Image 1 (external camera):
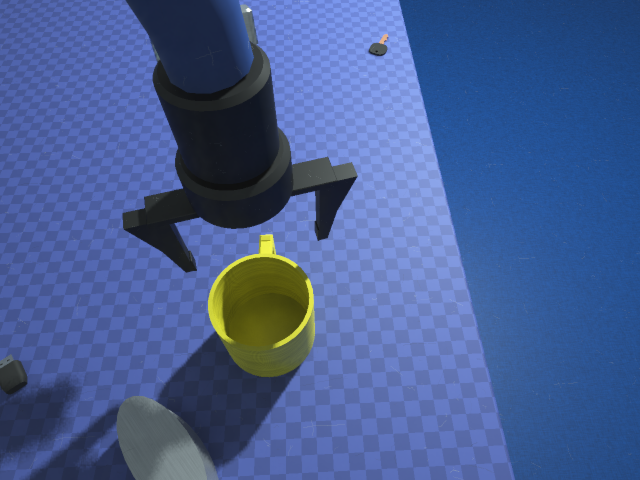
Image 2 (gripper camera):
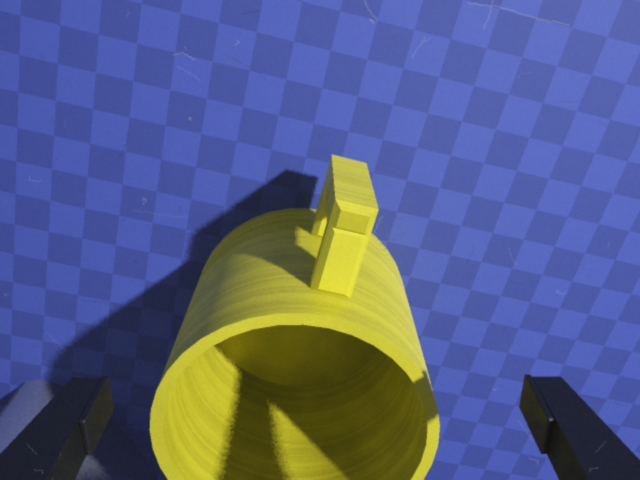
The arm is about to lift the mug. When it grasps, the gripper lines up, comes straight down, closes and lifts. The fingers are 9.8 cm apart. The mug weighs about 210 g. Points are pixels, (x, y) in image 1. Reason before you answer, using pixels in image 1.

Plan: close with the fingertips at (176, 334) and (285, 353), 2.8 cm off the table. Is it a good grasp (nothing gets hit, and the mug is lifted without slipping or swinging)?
Way in: a finger hits the mug at (280, 340).
Answer: No
